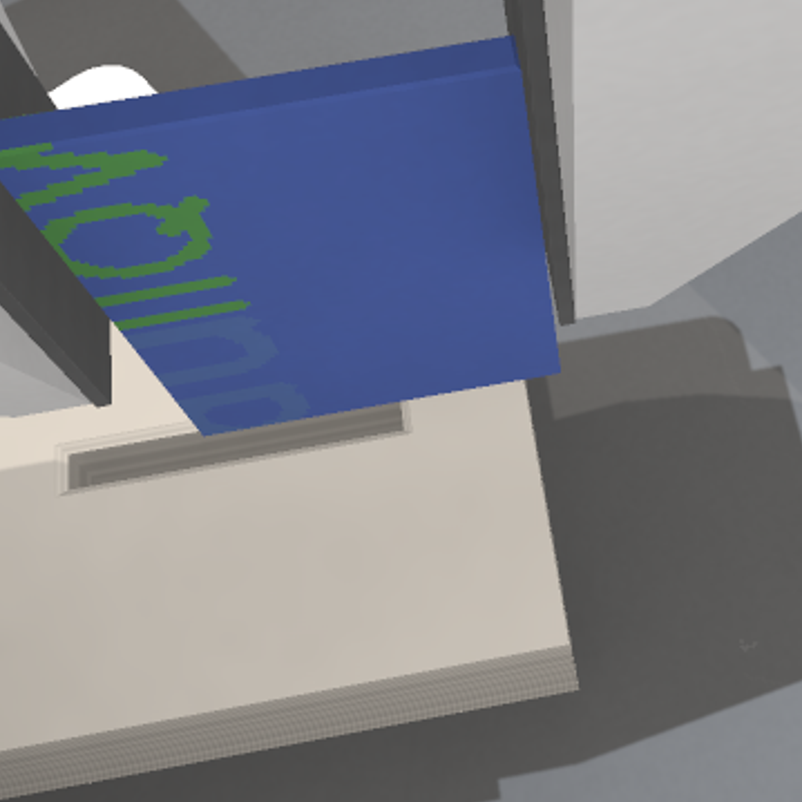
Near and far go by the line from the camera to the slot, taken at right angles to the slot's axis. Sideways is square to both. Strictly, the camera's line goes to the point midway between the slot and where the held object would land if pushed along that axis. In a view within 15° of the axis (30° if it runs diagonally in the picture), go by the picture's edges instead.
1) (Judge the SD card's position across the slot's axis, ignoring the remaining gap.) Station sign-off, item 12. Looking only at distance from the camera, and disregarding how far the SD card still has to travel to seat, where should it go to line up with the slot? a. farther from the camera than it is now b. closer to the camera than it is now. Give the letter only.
a
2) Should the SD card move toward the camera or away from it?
away
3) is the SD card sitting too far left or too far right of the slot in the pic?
too far right
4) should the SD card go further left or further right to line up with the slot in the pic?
further left
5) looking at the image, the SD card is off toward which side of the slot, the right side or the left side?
the right side
